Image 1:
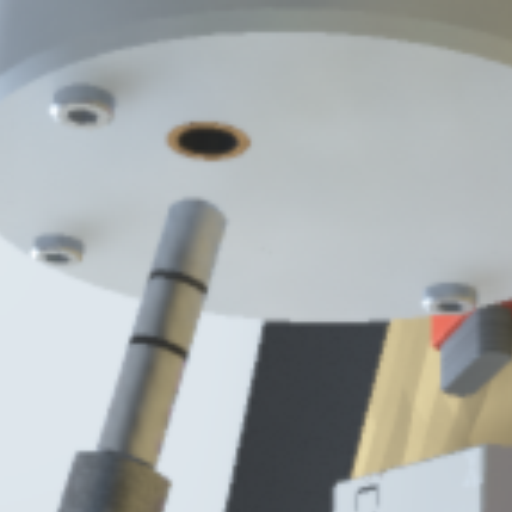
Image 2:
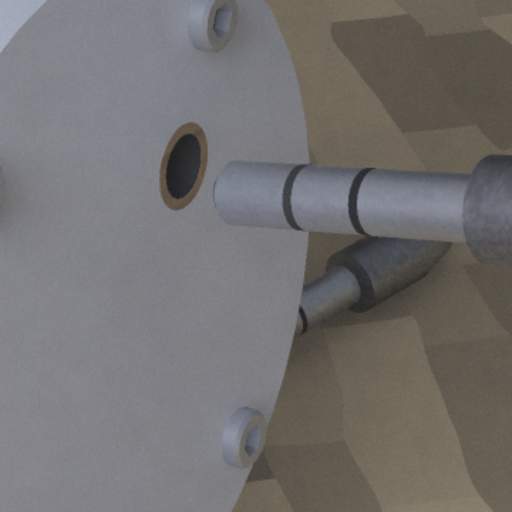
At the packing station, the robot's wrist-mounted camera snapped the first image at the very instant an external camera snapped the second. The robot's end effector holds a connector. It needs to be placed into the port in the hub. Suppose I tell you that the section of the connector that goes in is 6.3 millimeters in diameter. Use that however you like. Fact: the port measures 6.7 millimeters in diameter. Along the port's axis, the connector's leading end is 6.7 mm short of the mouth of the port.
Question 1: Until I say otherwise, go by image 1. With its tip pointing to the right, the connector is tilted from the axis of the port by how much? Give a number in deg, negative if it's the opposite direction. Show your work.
Tip at (200, 207)
30 mm back along its center line: (122, 469)
If it were straight, that would be at (180, 479)
The difference has a component of 58.3 px to the left
At about 10.07 px/mm, that's 58.3 / 10.07 = 5.8 mm
Its tail end leans asin(5.8 / 30) = 11° that way, so its tip points to the right
Final answer: 11
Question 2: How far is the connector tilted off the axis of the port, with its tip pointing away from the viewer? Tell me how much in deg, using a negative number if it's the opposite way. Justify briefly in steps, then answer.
If it were straight, the connector would be seen about 65° from end-on
It's seen about 67° from end-on
Its tail end leans 67 - 65 = 2° away from the viewer, so its tip points toward the viewer
Final answer: -2
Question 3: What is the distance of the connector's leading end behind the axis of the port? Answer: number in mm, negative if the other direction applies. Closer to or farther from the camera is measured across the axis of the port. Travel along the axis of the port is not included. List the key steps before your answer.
Image 1: tip at (200, 207), port at (207, 141)
Image 2: tip at (226, 192), port at (183, 166)
Let g be the gap along the axis, d the offset away from image 1's camera, and s the offset to the right in image 1
s ≈ -0.3 mm
In image 1 it looks 7.2 mm out along the axis: 0.89 g + 0.46 d = 7.2
In image 2 it looks 4.7 mm out along the axis: 0.87 g - 0.38 d + 0.32 s = 4.7
Solving: g = 6.7 mm, d = 2.7 mm
Final answer: 2.7
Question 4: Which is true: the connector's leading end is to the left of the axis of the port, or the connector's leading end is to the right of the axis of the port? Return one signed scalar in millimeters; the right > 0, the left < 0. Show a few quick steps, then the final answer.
Tip at (200, 207), port at (207, 141)
Gap along the axis ≈ 6.7 mm
Pushed straight in, it lands at (204, 152)
Its miss has a component of 2.4 px to the left
Scale that way ≈ 9.33 px/mm
Offset = 2.4 / 9.33 = 0.3 mm
Final answer: -0.3
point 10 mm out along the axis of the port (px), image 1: (201, 225)
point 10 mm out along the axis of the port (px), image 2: (269, 186)
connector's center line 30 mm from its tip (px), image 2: (491, 209)
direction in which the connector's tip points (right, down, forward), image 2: [-0.79, -0.05, 0.61]
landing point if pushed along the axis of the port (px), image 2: (169, 178)
